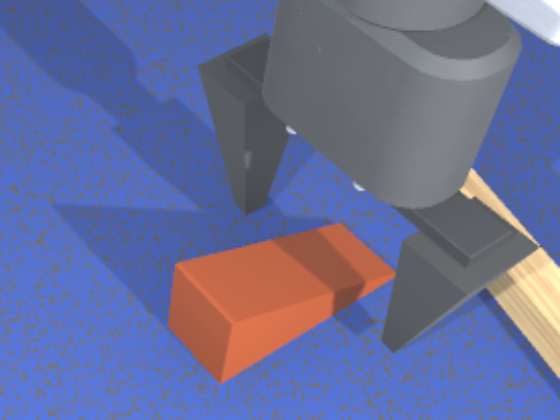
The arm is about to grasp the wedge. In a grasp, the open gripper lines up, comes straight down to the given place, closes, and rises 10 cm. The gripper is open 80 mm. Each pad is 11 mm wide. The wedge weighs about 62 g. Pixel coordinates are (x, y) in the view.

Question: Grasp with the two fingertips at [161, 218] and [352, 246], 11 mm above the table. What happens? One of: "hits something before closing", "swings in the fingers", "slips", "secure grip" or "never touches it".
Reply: slips
